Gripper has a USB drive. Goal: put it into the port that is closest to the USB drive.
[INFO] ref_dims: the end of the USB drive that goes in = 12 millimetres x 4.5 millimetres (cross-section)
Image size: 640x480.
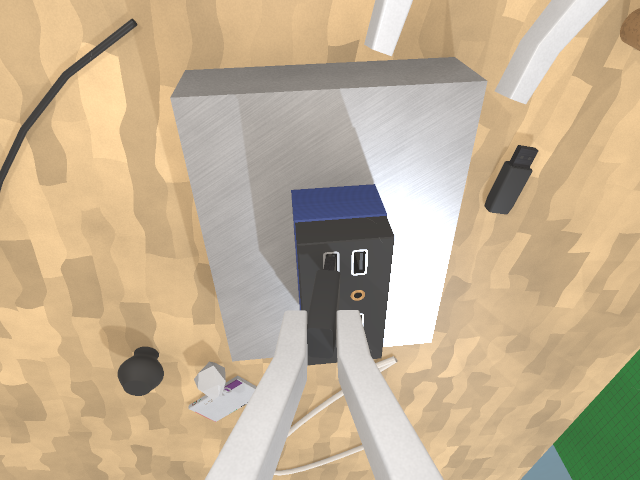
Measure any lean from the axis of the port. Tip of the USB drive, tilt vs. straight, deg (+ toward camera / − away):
-6°
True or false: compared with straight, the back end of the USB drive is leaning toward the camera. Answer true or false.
true
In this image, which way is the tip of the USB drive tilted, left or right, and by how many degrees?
Right, 11 degrees
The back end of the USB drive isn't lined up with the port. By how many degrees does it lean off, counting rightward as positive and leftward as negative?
-11°
